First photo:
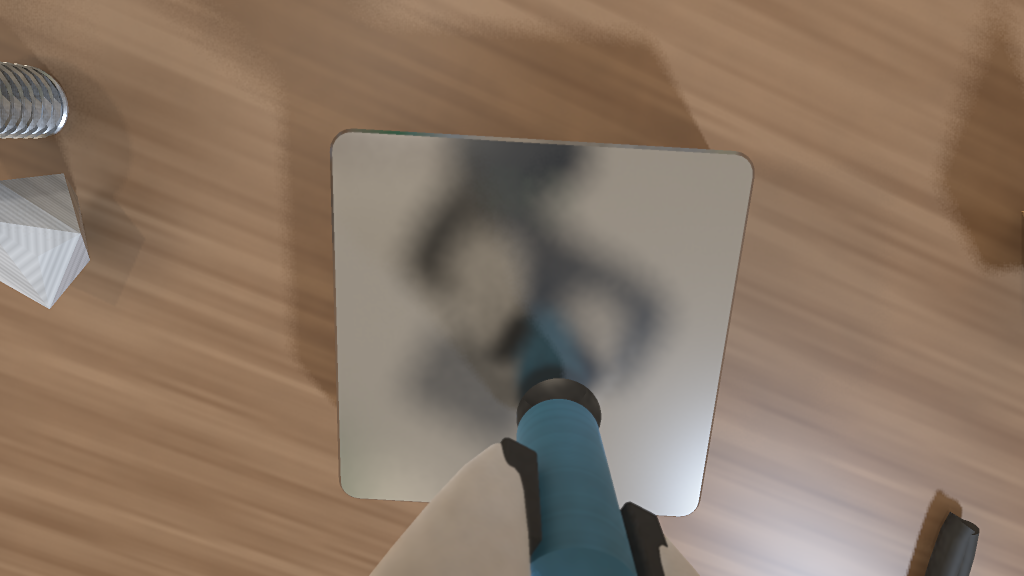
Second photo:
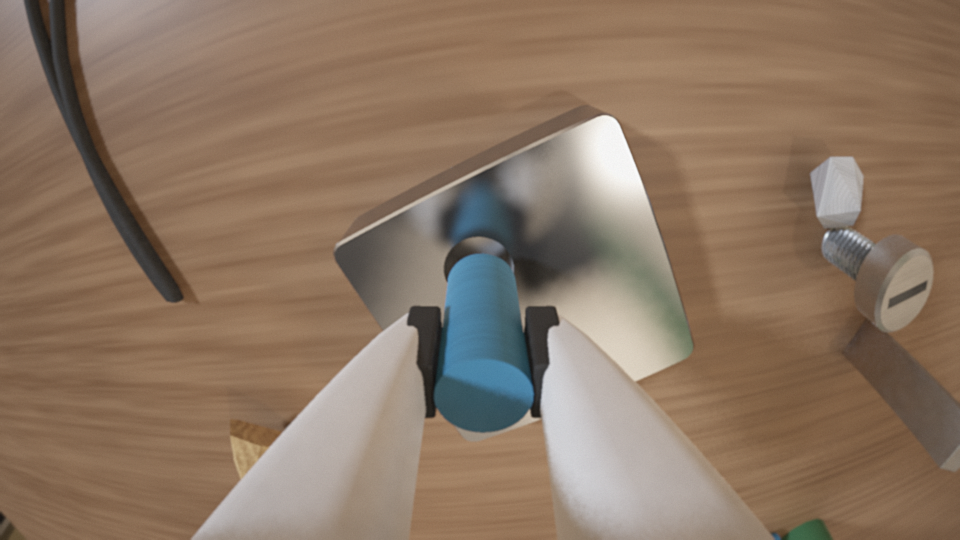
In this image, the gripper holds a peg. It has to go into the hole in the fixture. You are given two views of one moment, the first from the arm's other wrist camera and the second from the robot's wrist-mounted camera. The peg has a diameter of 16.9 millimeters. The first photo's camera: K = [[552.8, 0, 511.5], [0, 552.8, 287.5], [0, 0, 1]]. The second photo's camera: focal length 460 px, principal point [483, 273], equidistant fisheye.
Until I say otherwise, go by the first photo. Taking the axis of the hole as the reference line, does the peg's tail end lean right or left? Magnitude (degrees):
left, 0.5°
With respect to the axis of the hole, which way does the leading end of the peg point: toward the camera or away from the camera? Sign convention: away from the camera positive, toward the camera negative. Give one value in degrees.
0.4
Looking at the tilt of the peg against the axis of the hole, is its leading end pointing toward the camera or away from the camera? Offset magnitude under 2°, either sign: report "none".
none
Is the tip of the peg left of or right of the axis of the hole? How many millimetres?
left, 0.7 mm
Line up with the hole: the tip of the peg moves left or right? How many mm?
right, 0.7 mm
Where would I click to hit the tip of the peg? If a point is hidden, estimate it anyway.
[557, 436]
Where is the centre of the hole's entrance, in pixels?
[558, 417]
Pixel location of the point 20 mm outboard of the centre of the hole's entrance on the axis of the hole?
[566, 470]
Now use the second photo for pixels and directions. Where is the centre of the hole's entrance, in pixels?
[478, 269]
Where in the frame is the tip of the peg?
[481, 284]
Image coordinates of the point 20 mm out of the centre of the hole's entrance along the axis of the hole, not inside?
[477, 308]
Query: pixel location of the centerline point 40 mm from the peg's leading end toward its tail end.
[483, 391]
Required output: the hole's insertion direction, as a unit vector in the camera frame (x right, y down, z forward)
[0.00, -0.44, 0.90]
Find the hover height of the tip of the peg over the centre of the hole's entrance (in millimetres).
8.8 mm
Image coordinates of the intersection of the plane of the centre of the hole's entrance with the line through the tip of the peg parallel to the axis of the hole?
[481, 269]
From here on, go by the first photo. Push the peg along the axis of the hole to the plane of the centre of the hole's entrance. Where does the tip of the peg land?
[555, 416]
